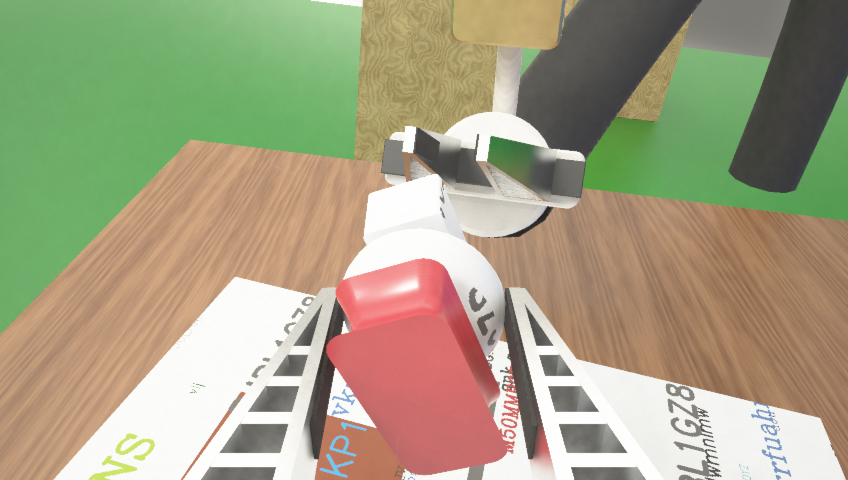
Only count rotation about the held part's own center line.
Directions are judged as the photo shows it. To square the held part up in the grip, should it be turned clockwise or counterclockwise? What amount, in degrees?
20 deg clockwise

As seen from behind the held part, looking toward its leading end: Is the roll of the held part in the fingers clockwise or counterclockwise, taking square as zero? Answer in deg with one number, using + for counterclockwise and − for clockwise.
20
